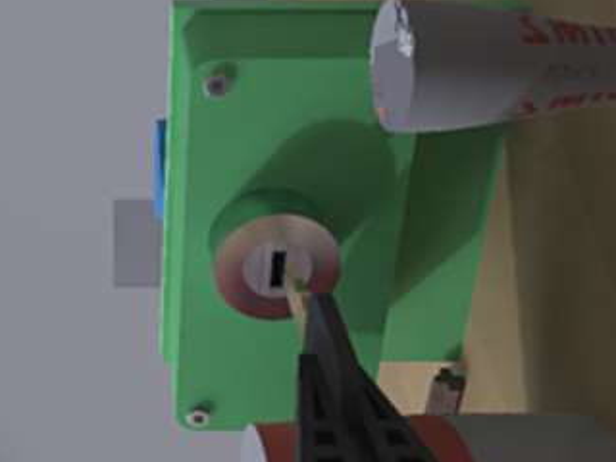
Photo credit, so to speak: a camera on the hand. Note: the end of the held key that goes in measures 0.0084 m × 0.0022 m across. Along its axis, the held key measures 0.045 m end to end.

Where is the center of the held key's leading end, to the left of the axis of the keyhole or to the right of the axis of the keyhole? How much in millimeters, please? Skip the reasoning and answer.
right, 2.7 mm
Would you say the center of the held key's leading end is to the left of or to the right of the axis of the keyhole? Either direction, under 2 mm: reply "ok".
right
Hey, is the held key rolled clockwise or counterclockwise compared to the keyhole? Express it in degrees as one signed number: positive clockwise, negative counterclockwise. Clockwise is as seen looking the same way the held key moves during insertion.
0
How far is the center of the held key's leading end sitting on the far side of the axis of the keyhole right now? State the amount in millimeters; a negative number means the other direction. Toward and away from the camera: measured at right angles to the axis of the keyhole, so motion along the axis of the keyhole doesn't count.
-1.8
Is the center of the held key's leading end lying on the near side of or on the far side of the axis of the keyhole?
near side
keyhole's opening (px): (277, 269)
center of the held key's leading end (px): (290, 268)
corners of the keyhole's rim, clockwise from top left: (272, 251), (286, 251), (283, 287), (269, 287)
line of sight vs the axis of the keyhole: 37 deg
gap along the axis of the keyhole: 3.2 mm
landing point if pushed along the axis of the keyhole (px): (287, 259)
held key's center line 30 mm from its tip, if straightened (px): (324, 370)
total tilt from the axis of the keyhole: 0 deg
